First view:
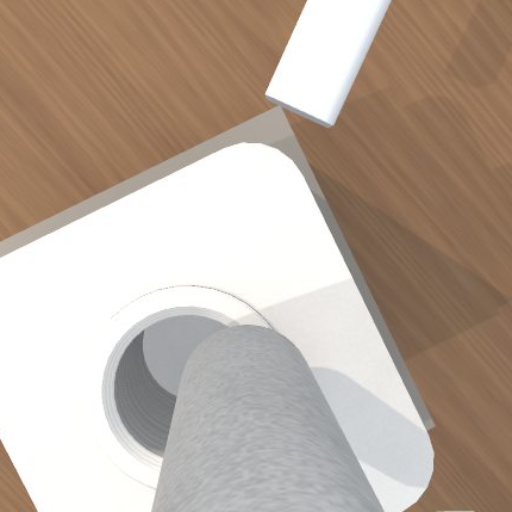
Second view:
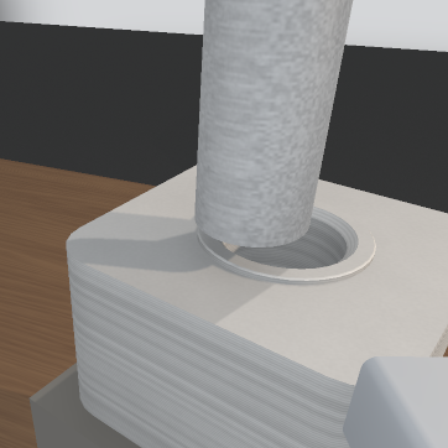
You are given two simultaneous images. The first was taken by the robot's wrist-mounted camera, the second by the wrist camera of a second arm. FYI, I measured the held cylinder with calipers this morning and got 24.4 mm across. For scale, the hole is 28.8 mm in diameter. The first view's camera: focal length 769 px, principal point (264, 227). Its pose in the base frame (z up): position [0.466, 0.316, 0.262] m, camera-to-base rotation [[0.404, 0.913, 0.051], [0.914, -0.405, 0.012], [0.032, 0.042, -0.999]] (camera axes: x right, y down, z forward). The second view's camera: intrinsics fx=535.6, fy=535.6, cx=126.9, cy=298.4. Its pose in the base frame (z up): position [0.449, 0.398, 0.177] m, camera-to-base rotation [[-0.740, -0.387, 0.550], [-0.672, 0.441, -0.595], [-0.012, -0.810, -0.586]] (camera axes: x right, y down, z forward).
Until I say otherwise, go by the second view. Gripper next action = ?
Move the held cylinder 7.5 mm right and 8.6 mm away from the camera. Then guide it straight in.
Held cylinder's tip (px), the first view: (246, 390)
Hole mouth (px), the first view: (187, 391)
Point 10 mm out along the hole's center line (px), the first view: (183, 405)
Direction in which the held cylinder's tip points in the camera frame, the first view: [-0.06, -0.04, 1.00]
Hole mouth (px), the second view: (283, 230)
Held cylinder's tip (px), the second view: (251, 218)
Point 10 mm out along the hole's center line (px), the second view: (291, 191)
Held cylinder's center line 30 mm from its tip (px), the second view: (268, 72)
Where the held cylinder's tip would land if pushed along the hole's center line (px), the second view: (247, 244)
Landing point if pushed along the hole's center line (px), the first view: (246, 382)
